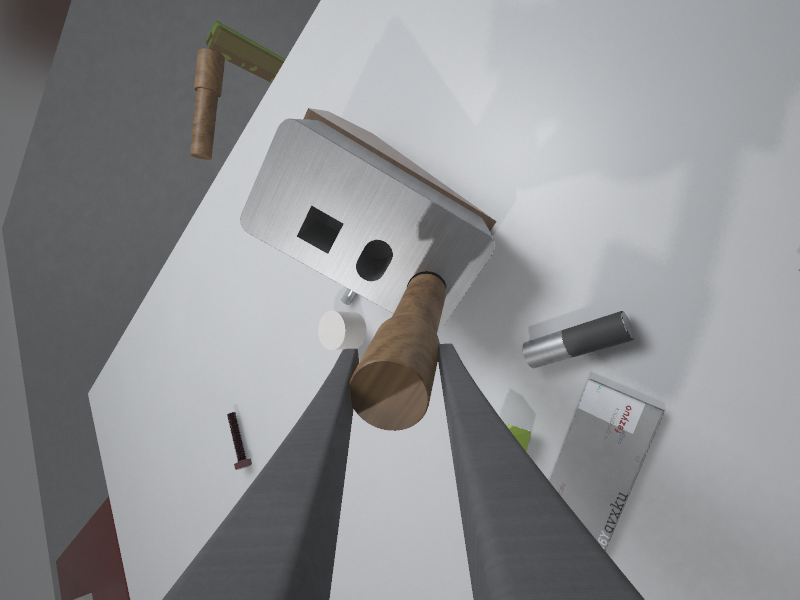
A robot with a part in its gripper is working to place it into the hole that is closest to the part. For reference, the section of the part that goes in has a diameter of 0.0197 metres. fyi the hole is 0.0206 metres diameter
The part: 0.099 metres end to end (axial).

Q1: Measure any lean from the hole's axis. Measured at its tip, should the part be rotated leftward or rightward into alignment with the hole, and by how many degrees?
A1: Leftward, 5°
